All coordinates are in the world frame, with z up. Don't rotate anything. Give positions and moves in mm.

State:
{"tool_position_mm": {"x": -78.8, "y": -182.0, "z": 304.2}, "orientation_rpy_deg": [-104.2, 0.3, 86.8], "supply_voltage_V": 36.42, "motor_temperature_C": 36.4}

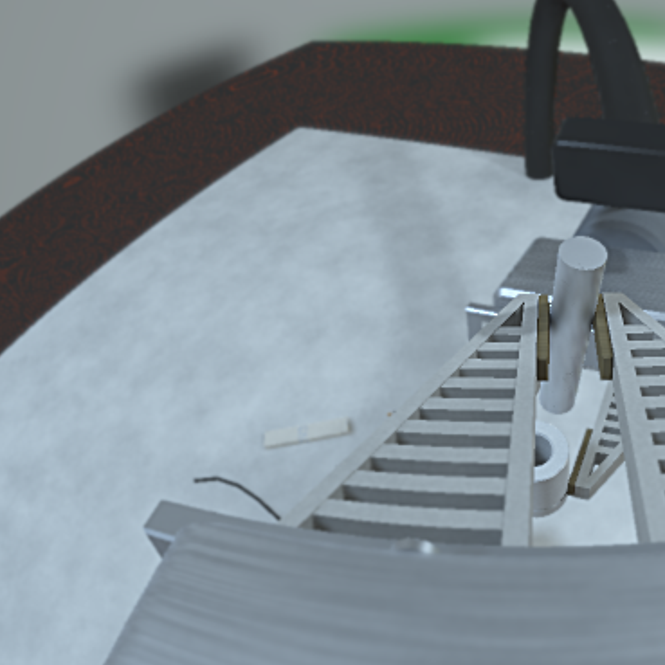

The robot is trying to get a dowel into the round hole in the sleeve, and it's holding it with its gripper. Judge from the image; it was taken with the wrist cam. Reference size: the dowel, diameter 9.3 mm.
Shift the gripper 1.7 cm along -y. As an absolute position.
{"x": -78.8, "y": -199.0, "z": 304.2}
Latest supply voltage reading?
36.42 V
